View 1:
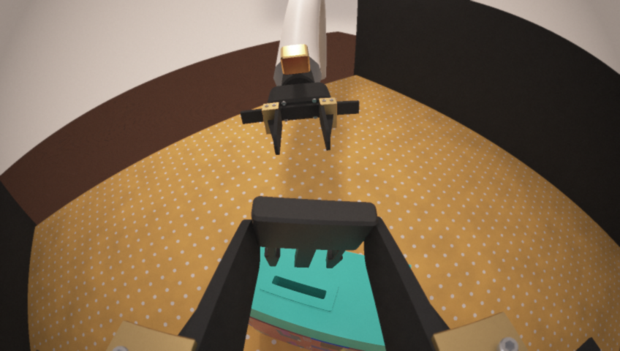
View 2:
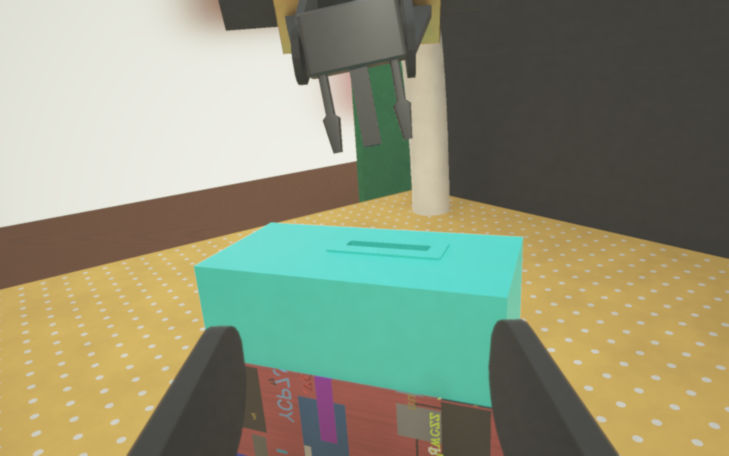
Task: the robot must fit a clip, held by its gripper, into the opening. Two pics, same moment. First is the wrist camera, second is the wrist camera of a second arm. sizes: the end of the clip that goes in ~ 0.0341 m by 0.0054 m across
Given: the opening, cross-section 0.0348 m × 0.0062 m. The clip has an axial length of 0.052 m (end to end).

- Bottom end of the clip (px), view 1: x=301, y=262
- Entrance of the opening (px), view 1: x=298, y=287
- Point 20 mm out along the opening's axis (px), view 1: x=296, y=275
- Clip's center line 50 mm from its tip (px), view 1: x=316, y=213
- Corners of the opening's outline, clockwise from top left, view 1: x=274, y=275, x=326, y=290, x=324, y=299, x=271, y=283
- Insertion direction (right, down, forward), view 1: [0.02, 0.72, 0.69]
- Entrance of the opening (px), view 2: x=387, y=245
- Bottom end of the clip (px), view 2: x=372, y=146
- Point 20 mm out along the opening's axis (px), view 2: x=385, y=197
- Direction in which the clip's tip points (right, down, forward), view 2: [0.19, 0.97, 0.15]
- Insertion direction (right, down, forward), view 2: [0.07, 0.95, 0.31]
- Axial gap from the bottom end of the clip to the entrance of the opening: 40.1 mm
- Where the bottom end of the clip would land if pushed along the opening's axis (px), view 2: x=378, y=244
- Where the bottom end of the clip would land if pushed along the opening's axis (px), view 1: x=304, y=289
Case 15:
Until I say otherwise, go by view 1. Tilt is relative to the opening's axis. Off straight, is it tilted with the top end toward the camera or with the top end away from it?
Top toward
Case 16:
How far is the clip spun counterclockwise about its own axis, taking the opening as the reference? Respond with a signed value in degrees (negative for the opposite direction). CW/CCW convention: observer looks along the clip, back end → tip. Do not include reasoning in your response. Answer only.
19
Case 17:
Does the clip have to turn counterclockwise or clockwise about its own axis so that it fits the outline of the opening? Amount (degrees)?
Clockwise, 19°
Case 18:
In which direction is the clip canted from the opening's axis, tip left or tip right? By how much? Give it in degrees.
Left, 6°
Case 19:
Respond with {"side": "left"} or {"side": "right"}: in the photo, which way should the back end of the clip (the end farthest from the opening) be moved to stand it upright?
{"side": "left"}
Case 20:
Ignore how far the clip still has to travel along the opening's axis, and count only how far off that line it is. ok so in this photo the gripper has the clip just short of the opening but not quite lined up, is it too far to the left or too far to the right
too far to the right
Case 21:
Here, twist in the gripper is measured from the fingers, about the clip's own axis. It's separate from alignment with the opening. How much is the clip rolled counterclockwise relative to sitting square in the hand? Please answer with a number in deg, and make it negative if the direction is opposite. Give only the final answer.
-1
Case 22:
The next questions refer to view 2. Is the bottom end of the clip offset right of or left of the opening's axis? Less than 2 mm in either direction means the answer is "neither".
Left
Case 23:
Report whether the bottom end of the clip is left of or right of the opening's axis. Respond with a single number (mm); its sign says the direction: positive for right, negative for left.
-3.6
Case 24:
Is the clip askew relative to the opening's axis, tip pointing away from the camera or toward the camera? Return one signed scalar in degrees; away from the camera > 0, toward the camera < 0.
-9
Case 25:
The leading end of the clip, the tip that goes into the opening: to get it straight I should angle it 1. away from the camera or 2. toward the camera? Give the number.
1
